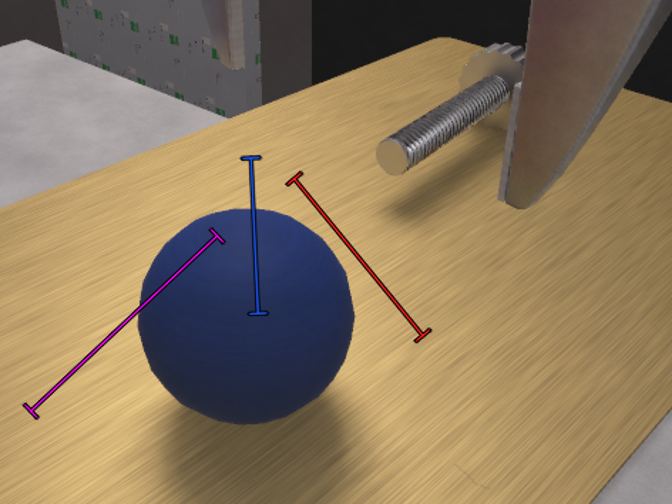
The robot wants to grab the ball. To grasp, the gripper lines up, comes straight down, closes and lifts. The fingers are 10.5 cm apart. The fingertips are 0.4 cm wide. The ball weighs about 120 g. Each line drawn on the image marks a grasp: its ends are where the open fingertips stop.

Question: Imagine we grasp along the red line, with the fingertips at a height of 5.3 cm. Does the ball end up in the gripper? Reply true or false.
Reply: false
